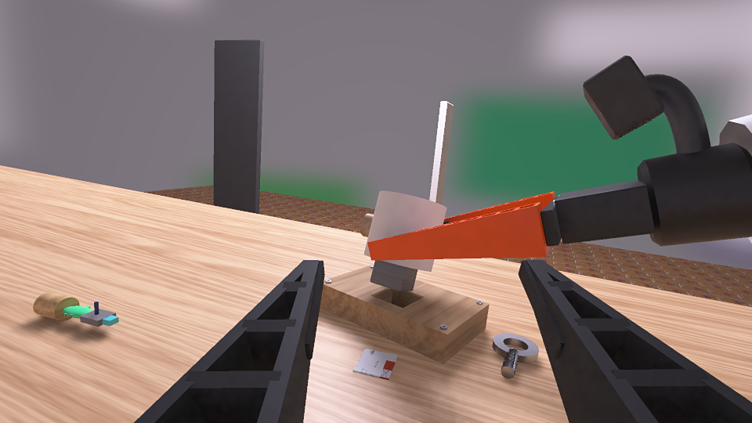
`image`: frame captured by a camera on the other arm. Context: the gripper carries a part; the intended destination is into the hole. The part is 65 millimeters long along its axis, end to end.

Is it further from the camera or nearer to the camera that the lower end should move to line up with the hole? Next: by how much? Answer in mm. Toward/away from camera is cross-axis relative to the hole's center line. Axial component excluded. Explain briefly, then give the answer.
Lower end at (391, 286), hole at (397, 296)
Gap along the axis ≈ 5.6 mm
Pushed straight in, it lands at (390, 293)
Its miss has a component of 1.4 px further from the camera
Scale that way ≈ 0.53 px/mm
Offset = 1.4 / 0.53 = 2.6 mm
Final answer: Nearer, 2.6 mm

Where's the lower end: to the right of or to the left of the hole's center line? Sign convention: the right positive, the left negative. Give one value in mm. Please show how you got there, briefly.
Lower end at (391, 286), hole at (397, 296)
Gap along the axis ≈ 5.6 mm
Pushed straight in, it lands at (390, 293)
Its miss has a component of 7.0 px to the left
Scale that way ≈ 1.37 px/mm
Offset = 7.0 / 1.37 = 5.1 mm
Final answer: -5.1

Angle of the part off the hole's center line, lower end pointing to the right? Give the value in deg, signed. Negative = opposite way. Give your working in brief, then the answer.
Lower end at (391, 286)
50 mm back along its center line: (408, 220)
If it were straight, that would be at (398, 220)
The difference has a component of 9.9 px to the right
At about 1.39 px/mm, that's 9.9 / 1.39 = 7.1 mm
Its rear end leans asin(7.1 / 50) = 8° that way, so its lower end points to the left
Final answer: -8

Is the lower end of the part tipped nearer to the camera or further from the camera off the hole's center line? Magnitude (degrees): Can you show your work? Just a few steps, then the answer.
If it were straight, the part would be seen about 69° from end-on
It's seen about 83° from end-on
Its rear end leans 83 - 69 = 14° further from the camera, so its lower end points nearer to the camera
Final answer: Nearer, 14°
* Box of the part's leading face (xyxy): [370, 282, 411, 291]
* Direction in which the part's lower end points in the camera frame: [-0.25, 0.97, -0.05]
